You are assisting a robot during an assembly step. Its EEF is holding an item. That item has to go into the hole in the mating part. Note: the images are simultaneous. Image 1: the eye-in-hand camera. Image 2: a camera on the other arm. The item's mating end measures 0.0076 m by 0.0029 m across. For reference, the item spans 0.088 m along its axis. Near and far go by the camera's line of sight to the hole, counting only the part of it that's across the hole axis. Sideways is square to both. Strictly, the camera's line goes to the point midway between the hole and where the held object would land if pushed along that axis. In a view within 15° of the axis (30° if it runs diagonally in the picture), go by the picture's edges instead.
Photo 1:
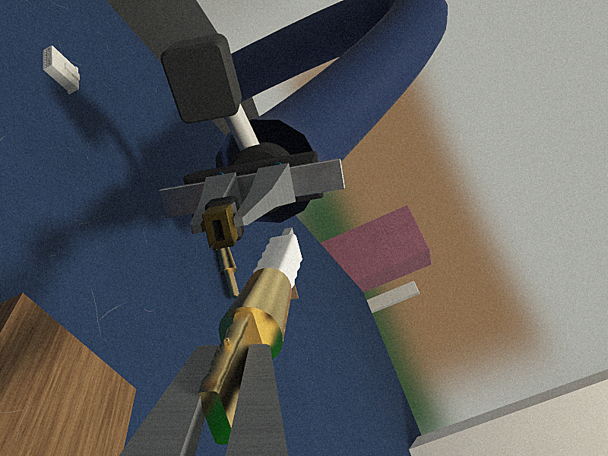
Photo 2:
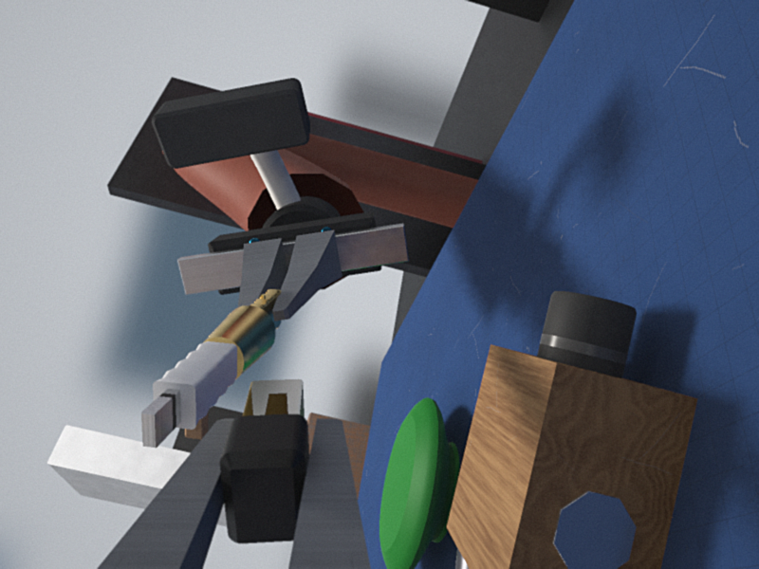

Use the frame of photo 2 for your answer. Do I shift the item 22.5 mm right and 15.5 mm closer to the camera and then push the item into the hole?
Not yet. Swing the item's back end 12° left and 2° closer to the camera, pivoting on its tip. Roll it 3° clockwise, as seen from its back end. Then make that move, and guide it straight in.
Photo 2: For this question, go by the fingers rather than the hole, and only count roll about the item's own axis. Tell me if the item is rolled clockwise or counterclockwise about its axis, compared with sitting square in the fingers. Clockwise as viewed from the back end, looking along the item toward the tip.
Counterclockwise
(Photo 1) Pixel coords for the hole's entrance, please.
(218, 230)
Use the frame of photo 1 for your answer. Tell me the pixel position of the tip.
(291, 237)
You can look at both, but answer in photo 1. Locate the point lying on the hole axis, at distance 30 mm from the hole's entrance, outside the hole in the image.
(203, 253)
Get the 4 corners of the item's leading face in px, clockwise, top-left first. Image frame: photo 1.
(284, 228), (292, 226), (297, 245), (289, 247)
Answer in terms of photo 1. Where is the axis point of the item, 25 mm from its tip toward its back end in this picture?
(278, 267)
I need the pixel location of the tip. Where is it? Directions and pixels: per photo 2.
(148, 430)
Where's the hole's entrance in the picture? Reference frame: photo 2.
(279, 411)
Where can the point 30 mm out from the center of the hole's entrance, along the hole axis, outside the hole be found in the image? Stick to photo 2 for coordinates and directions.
(290, 341)
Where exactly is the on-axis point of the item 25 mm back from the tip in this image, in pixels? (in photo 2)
(200, 379)
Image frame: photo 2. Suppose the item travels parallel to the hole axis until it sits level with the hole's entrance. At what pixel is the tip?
(140, 445)
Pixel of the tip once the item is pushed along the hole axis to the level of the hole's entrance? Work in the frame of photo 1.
(290, 233)
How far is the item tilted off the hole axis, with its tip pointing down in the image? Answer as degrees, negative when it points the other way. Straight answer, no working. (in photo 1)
-8
